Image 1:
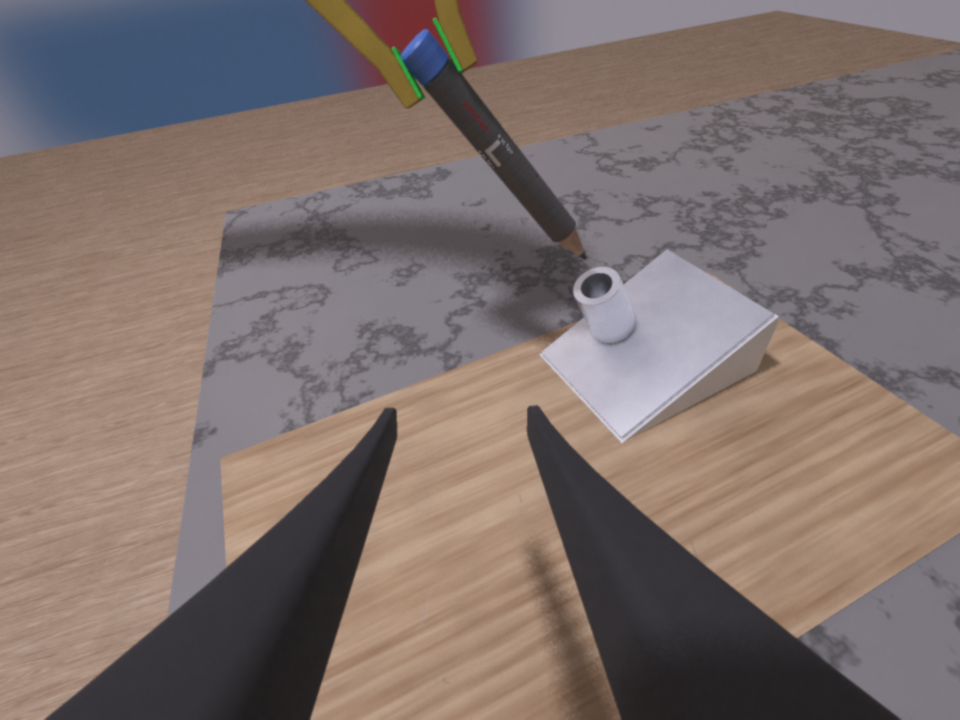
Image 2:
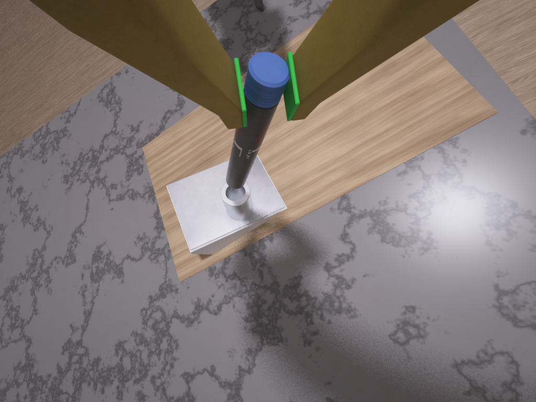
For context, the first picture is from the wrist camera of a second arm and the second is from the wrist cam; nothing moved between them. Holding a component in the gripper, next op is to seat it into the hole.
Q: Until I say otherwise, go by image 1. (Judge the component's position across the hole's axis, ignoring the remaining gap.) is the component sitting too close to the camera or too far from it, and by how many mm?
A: too far from the camera, 6.0 mm
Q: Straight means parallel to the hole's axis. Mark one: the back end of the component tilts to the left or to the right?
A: left
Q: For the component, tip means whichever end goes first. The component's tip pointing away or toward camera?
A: toward
